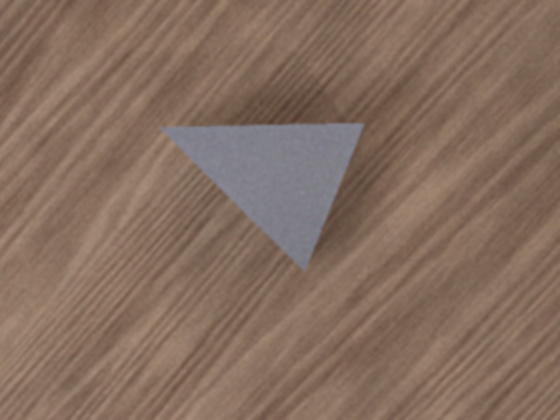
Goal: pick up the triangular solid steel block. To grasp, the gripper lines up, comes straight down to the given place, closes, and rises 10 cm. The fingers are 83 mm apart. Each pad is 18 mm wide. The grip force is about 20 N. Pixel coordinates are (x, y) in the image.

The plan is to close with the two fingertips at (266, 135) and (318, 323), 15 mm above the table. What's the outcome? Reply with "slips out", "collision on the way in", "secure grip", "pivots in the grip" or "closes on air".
collision on the way in
